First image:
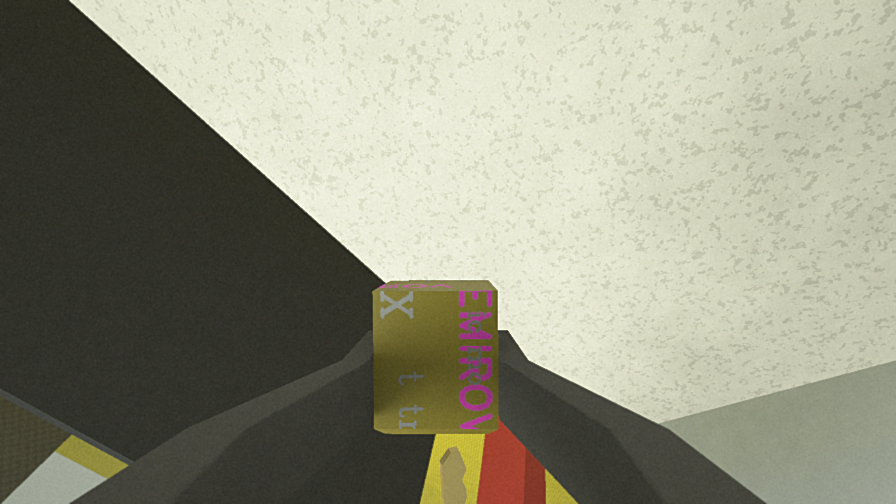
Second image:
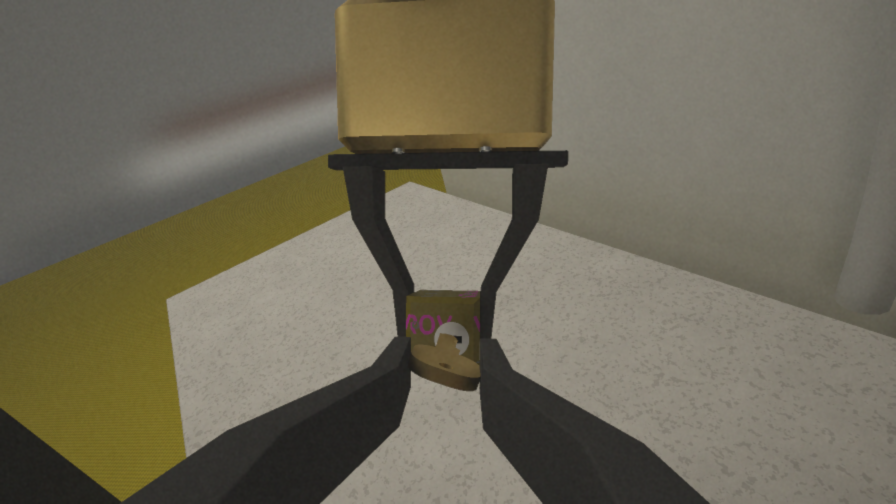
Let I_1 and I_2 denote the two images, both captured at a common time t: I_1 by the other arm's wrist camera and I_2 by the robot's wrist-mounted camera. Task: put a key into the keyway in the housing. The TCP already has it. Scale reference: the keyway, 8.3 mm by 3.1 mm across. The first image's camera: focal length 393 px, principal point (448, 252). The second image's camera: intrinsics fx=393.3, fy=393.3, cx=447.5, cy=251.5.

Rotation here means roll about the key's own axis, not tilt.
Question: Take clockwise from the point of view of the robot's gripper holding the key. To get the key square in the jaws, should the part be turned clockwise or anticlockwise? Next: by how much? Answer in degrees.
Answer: Anticlockwise, 17°
